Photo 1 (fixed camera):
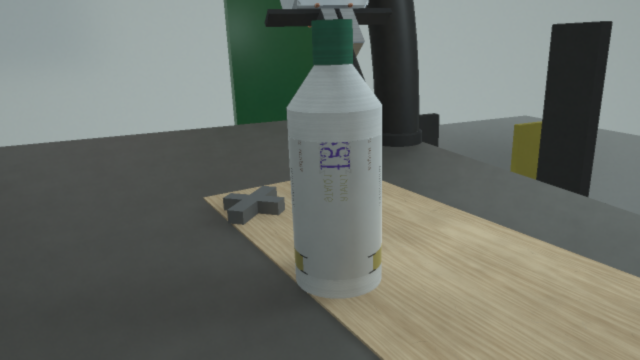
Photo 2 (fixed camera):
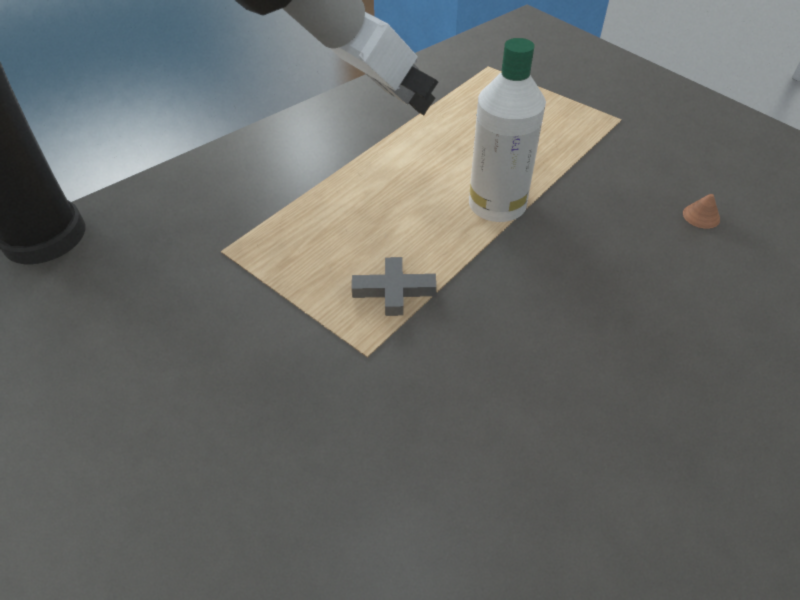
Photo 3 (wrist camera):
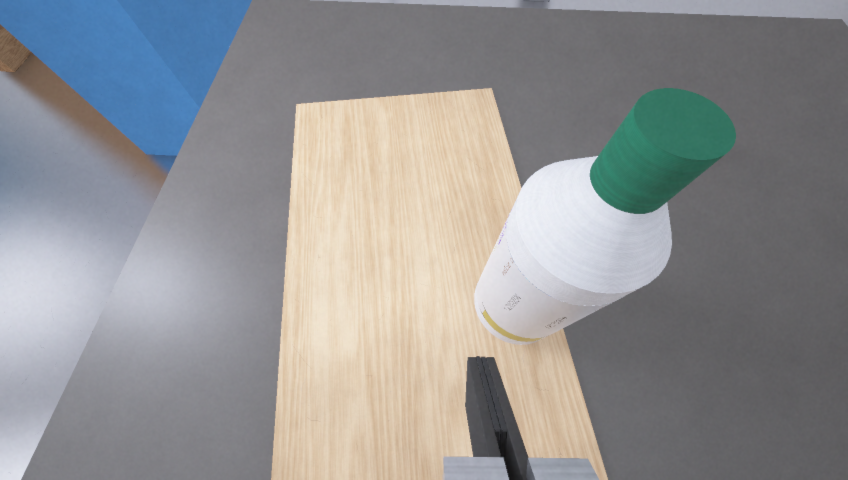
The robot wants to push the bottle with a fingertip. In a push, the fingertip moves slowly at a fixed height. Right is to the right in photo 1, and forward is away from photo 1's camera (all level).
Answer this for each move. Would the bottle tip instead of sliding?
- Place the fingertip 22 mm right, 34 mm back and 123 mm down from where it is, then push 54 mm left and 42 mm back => No.
